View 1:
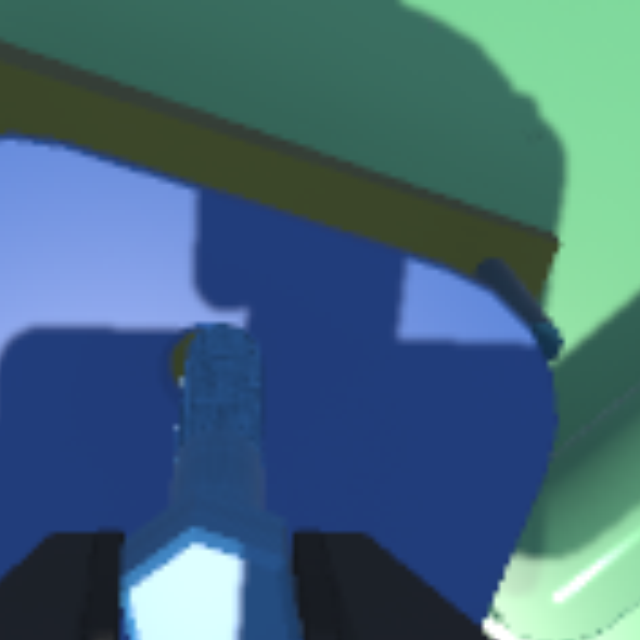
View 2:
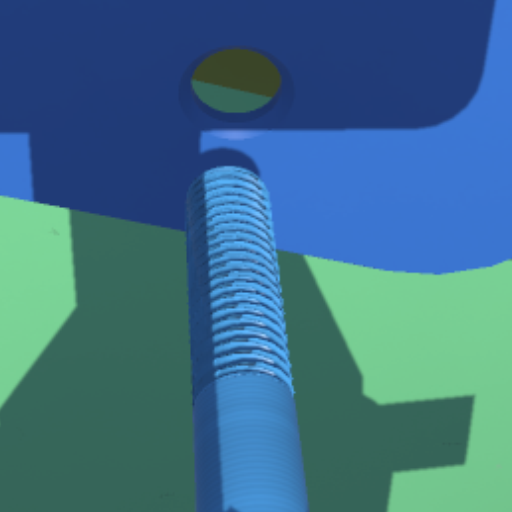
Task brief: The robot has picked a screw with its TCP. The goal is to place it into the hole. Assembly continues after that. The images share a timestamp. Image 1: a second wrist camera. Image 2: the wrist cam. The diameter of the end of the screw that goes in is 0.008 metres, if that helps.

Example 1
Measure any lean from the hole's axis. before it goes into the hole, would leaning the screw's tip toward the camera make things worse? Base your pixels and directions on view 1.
yes
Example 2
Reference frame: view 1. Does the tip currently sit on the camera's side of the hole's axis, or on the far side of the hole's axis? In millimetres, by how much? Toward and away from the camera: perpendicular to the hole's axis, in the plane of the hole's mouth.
4.8 mm to the camera's side
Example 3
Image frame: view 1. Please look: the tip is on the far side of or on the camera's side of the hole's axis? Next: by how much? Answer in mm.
4.8 mm to the camera's side
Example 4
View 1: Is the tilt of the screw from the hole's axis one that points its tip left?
no
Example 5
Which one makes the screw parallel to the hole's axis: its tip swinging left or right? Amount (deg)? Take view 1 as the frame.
3 deg left
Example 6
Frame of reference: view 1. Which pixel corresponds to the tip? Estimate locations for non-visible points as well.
(223, 357)
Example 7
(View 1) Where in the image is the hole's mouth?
(210, 370)
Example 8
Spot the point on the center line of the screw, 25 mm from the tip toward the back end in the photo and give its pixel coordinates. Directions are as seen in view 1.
(218, 461)
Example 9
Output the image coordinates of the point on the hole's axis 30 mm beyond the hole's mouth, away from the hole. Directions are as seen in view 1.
(215, 476)
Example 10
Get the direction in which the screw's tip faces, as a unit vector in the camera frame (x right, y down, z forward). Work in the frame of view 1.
[0.04, -0.28, 0.96]
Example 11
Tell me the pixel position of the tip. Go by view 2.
(226, 197)
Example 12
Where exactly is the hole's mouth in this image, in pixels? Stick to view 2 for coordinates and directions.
(236, 93)
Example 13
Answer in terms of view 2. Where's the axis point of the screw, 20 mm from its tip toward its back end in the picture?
(239, 350)
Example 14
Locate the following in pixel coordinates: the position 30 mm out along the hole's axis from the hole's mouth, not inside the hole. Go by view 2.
(242, 318)
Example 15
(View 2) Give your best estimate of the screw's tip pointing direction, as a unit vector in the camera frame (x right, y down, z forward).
[-0.11, -0.54, 0.84]
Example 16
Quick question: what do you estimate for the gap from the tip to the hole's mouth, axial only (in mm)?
9.9
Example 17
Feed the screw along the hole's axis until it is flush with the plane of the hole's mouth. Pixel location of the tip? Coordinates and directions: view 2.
(226, 133)
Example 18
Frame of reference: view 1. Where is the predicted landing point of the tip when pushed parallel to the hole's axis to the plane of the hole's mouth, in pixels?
(221, 328)
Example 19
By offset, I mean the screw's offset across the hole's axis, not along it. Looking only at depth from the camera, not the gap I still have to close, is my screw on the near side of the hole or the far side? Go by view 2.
It's on the far side.
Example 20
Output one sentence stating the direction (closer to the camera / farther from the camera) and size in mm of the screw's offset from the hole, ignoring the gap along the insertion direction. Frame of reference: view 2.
The screw is 4.9 mm farther from the camera.
